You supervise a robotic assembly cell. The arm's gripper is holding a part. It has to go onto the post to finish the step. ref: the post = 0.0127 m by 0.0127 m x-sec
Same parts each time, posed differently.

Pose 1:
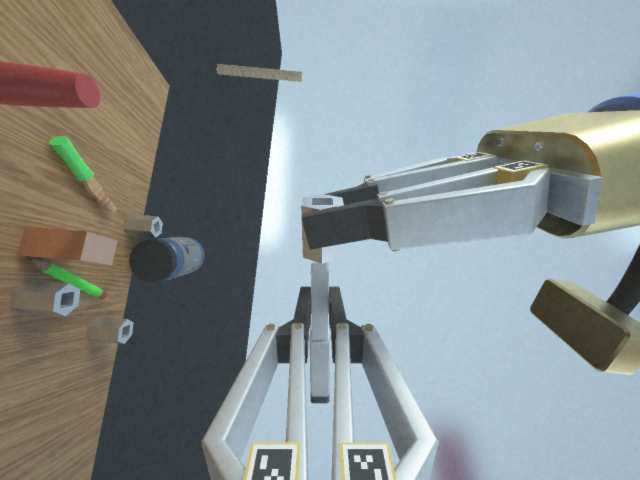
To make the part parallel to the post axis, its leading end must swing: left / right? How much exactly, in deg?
0°
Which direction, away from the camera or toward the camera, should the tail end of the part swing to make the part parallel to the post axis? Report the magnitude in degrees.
away, 5°
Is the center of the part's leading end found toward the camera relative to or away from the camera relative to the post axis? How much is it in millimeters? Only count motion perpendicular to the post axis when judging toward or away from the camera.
0 mm
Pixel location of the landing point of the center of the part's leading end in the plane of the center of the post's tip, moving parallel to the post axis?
[322, 265]

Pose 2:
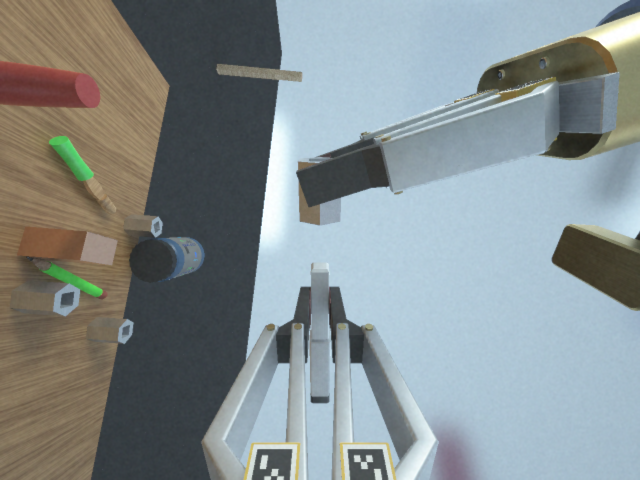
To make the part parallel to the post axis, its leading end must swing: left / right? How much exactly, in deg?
0°
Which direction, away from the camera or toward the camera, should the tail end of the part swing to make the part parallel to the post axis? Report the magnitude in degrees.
0°
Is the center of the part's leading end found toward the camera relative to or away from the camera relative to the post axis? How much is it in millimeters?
0 mm
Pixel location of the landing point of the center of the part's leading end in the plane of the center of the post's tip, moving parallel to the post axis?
[320, 265]

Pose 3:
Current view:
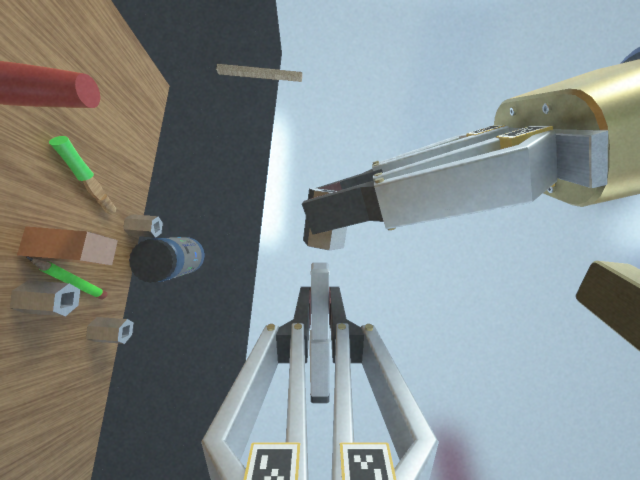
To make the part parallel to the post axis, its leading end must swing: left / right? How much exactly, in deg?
right, 7°
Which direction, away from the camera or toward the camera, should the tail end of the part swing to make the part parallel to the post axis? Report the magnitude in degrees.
toward, 9°
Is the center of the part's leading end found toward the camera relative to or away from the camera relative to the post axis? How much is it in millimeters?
away, 4 mm
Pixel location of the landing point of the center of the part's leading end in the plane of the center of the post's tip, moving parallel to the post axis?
[322, 262]

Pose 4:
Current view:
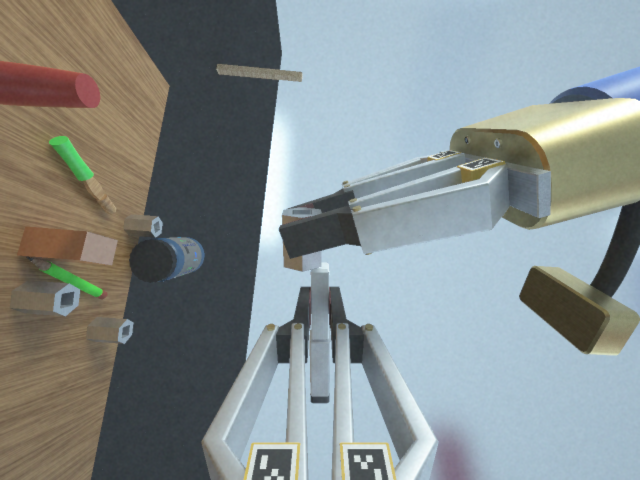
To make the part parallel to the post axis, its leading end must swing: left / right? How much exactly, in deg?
right, 1°
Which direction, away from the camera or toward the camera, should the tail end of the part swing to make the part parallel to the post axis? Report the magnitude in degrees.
toward, 4°
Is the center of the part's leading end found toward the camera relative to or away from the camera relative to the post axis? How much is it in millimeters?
away, 2 mm
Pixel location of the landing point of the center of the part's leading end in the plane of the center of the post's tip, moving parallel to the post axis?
[302, 264]

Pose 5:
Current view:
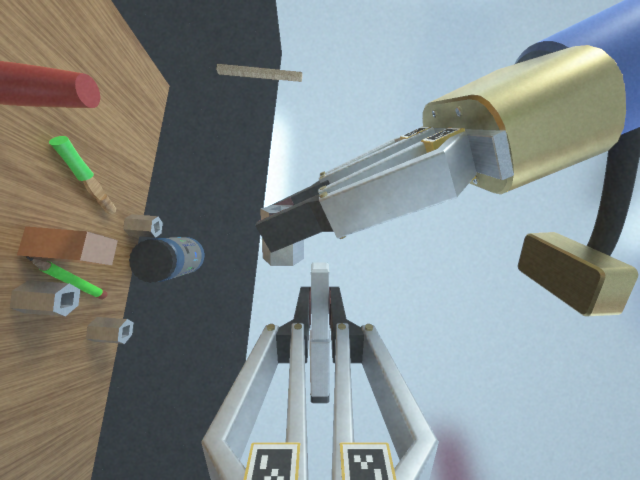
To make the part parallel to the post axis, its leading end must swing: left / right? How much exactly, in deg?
right, 2°
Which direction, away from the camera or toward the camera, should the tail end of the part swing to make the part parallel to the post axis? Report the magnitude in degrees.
toward, 4°
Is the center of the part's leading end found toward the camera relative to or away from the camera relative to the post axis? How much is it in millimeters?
away, 8 mm
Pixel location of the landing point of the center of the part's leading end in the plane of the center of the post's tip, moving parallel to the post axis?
[283, 261]

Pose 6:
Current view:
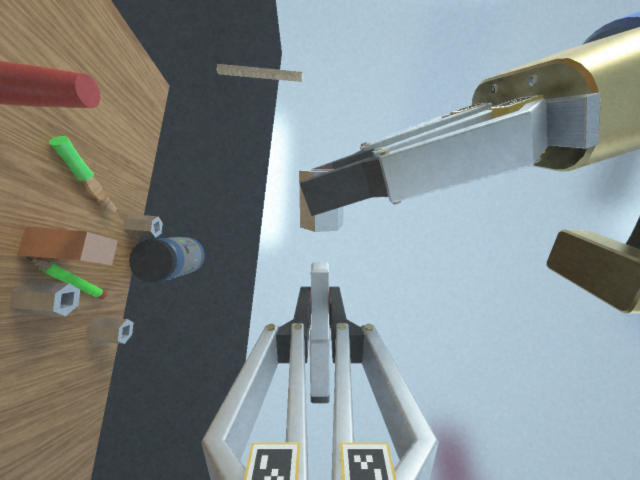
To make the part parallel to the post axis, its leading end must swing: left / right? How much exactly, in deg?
0°
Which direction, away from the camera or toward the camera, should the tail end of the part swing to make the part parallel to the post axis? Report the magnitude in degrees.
toward, 6°
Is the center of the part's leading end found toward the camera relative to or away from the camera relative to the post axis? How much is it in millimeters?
away, 3 mm
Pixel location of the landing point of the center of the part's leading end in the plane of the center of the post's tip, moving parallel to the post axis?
[321, 263]

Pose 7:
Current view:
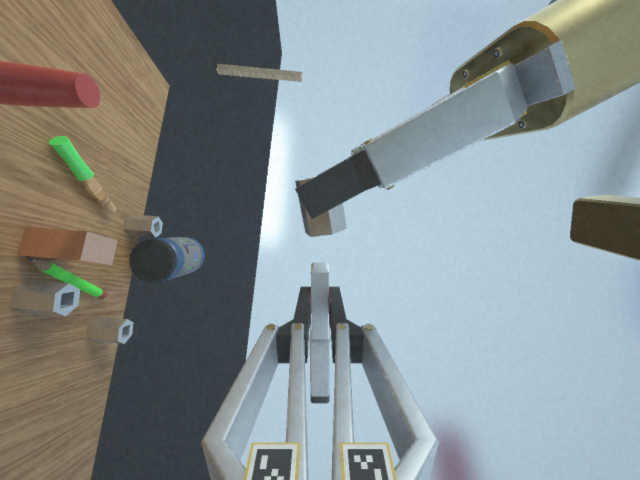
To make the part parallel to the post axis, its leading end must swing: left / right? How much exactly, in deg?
left, 10°
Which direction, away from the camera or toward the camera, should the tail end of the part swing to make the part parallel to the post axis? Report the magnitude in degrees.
toward, 8°
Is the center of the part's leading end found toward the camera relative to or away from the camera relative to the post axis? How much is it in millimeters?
away, 6 mm
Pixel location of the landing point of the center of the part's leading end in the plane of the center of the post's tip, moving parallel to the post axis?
[325, 261]

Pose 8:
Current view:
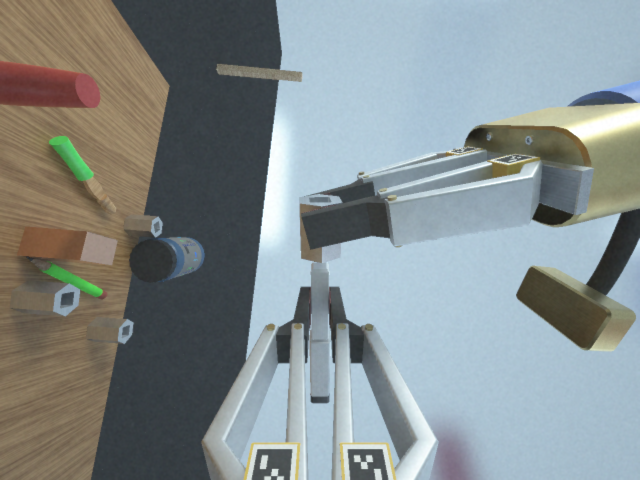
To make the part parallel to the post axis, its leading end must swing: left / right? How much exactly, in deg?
0°
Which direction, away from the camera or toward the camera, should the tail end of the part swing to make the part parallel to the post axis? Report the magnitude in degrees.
0°
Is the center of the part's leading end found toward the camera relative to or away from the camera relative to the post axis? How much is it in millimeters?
toward, 4 mm
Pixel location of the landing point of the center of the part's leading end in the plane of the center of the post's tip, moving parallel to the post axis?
[319, 268]
